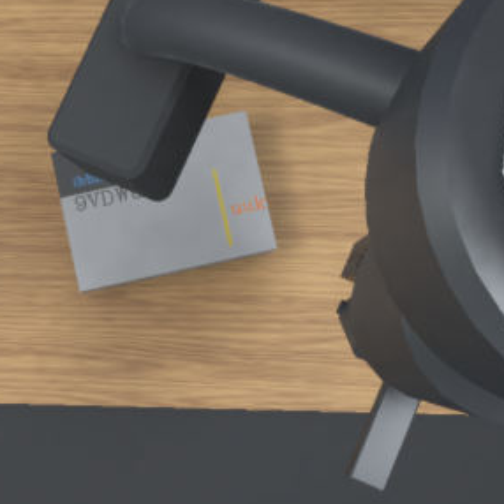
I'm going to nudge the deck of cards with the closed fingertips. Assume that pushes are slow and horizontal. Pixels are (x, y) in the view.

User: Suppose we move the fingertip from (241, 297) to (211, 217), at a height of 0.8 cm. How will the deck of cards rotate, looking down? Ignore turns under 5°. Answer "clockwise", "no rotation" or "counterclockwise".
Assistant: counterclockwise
